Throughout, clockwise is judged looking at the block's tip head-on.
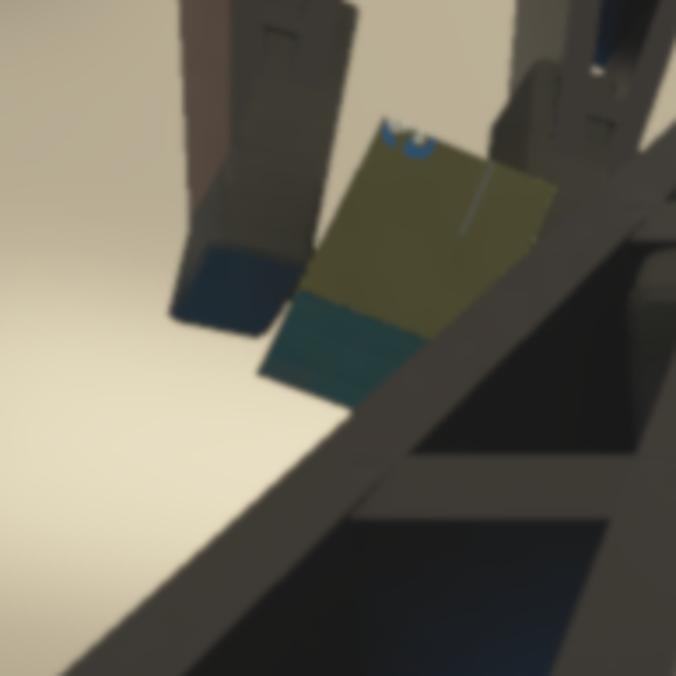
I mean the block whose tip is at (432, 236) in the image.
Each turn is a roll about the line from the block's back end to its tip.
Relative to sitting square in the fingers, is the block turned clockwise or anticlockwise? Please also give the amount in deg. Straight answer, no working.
clockwise, 11°
